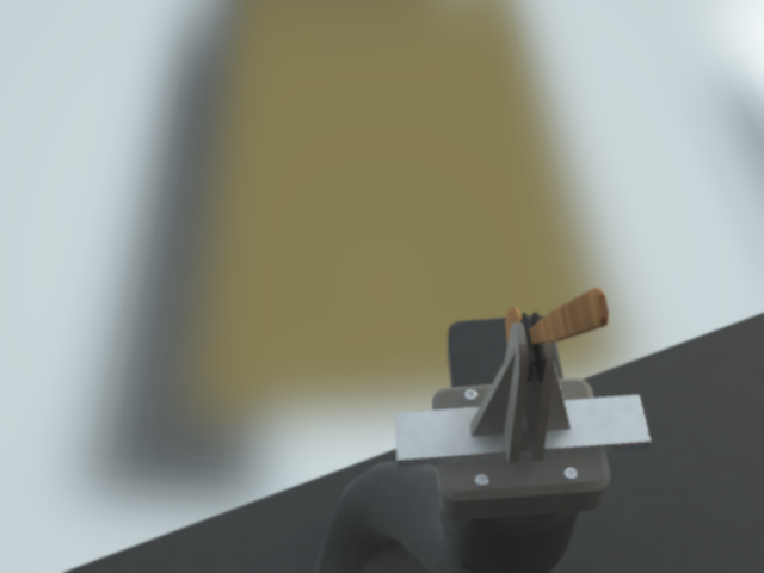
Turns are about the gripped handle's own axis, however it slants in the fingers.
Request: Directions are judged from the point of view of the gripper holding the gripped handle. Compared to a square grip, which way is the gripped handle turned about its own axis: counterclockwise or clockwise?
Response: Clockwise
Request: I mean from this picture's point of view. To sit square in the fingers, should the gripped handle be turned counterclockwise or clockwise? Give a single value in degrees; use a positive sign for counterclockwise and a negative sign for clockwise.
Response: -6
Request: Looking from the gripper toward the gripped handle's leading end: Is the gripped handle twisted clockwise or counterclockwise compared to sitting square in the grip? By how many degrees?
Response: Clockwise, 6°
